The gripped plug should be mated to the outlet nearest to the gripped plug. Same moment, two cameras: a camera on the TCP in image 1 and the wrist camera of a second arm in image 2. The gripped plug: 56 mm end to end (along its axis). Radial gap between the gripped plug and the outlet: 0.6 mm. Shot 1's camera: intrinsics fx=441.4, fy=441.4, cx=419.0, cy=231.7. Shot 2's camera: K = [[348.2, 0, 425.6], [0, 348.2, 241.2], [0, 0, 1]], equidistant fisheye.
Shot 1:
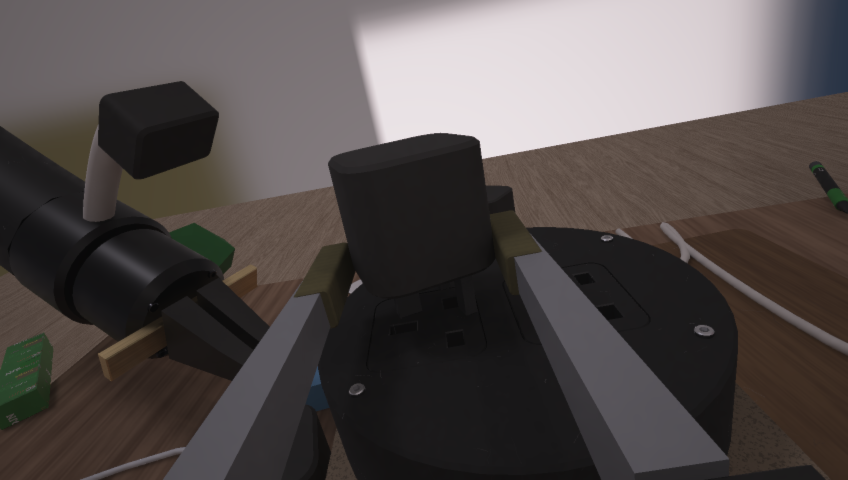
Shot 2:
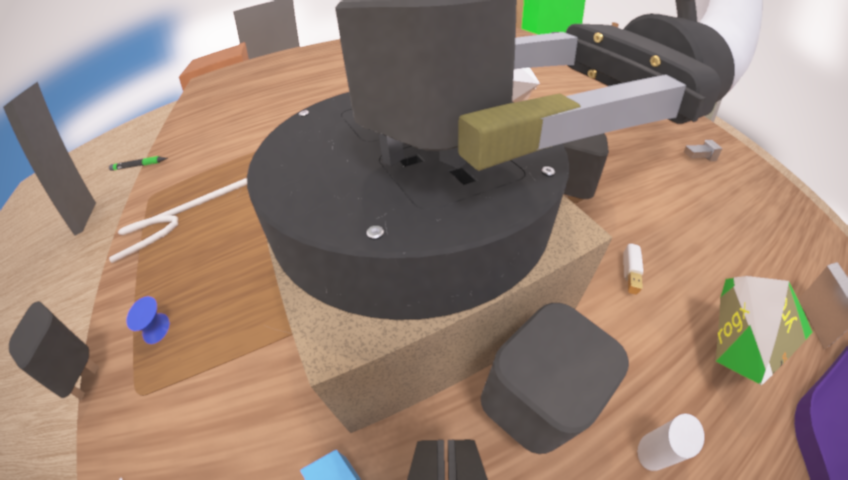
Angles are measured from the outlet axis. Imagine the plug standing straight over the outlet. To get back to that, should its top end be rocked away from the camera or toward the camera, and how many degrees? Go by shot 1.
Toward the camera, 3 degrees.
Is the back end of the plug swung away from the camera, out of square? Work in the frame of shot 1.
Yes
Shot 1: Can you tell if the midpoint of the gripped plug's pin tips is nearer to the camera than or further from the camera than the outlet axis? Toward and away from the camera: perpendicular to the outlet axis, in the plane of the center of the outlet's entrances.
Further
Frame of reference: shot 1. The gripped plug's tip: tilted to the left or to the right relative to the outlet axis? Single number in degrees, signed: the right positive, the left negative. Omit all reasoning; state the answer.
-1
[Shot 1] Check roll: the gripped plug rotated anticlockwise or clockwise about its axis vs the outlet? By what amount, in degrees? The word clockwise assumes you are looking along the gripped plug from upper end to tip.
Anticlockwise, 20°
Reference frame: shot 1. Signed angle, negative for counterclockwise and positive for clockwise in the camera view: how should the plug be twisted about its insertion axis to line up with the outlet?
20°
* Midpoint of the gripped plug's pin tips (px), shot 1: [429, 306]
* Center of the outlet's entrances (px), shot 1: [424, 323]
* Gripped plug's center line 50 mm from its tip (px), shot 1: [402, 165]
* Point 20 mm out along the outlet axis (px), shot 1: [413, 272]
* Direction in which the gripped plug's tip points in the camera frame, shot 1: [0.18, 0.93, 0.32]
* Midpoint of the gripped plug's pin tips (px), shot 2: [435, 156]
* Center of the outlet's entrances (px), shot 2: [451, 164]
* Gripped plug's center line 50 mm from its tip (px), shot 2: [426, 10]
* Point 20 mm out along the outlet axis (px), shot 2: [452, 113]
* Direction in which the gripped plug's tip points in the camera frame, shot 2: [0.06, 0.70, 0.71]
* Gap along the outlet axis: 0.35 cm
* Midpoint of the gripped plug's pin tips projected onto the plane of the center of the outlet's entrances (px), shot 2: [435, 164]
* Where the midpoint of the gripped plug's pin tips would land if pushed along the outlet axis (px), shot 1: [431, 314]
